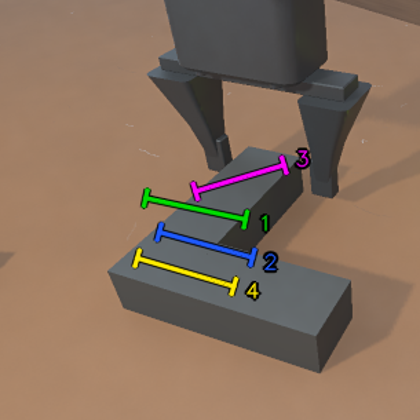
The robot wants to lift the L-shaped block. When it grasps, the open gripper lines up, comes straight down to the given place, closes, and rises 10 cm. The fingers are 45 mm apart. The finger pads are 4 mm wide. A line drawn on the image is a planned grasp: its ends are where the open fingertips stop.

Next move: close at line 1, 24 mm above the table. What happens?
The fingers miss it, and close on air.
